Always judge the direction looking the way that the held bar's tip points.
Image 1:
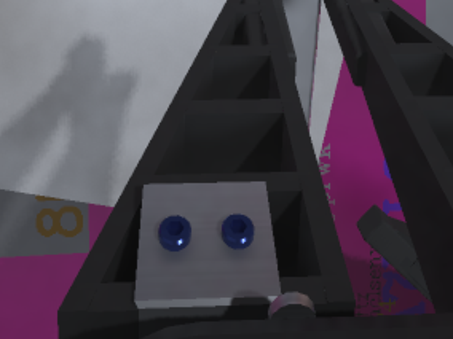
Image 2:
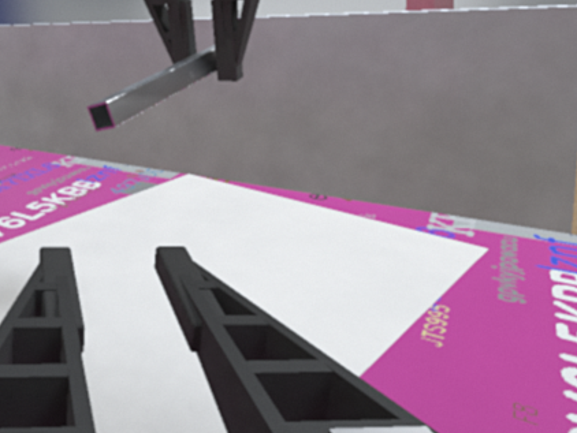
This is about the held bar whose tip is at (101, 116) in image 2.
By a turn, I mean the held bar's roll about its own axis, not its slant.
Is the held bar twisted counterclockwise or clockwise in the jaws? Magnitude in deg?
16 degrees clockwise
